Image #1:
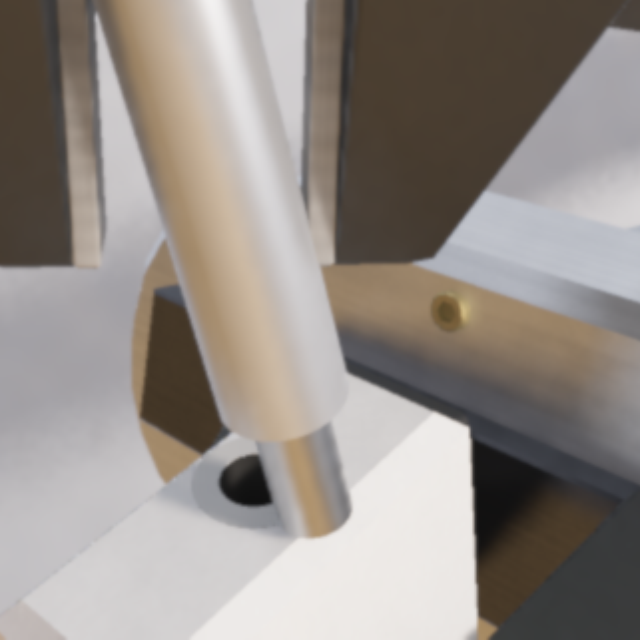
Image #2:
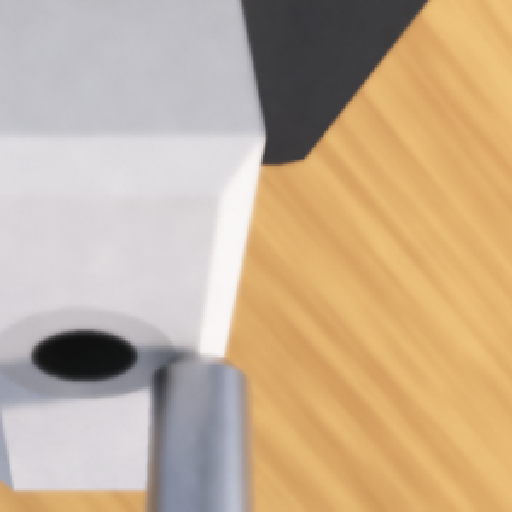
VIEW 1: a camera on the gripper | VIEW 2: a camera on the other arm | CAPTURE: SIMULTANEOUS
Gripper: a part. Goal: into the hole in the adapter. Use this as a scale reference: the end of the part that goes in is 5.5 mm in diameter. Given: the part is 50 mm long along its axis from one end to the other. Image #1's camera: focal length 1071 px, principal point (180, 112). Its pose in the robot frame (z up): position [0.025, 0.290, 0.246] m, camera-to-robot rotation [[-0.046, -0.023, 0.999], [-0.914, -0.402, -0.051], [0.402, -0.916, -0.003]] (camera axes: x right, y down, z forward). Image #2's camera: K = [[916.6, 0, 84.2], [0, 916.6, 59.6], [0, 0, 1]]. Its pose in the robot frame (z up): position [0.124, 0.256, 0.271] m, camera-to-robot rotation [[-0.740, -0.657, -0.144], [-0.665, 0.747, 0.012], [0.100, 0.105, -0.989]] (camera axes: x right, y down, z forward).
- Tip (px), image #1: (317, 518)
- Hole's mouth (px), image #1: (256, 479)
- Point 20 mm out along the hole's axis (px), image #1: (225, 253)
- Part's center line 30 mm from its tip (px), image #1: (215, 150)
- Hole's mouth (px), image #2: (84, 356)
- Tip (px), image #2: (201, 367)
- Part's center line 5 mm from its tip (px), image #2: (200, 460)
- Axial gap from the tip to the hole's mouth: 0 mm
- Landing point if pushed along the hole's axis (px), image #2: (200, 361)
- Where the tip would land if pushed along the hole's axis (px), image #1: (318, 522)
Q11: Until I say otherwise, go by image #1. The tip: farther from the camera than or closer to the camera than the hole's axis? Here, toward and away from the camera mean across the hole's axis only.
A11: Closer
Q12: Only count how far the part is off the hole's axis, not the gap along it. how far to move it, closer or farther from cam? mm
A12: farther, 5 mm
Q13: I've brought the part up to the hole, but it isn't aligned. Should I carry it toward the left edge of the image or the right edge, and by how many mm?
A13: The left edge, 4 mm
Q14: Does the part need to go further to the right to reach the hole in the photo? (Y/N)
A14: N
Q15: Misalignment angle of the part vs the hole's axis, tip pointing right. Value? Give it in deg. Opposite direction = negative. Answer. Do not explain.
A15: 7
